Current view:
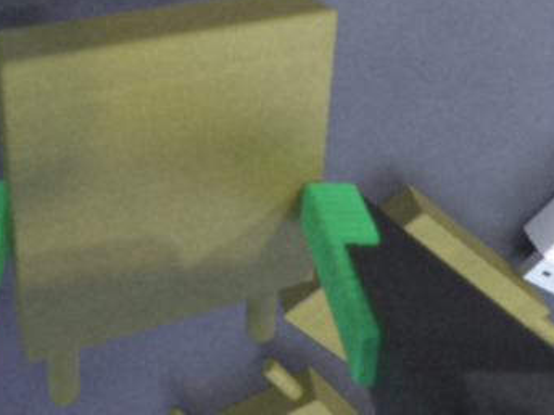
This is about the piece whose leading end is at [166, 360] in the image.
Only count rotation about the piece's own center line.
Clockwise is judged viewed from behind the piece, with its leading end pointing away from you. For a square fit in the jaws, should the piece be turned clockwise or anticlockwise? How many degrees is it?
20° clockwise

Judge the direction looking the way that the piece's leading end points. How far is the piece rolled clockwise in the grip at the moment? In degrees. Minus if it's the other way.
-20

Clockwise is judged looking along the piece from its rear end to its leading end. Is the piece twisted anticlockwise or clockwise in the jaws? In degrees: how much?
20° anticlockwise

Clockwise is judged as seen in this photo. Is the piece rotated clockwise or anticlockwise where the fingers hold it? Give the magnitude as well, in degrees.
20° anticlockwise
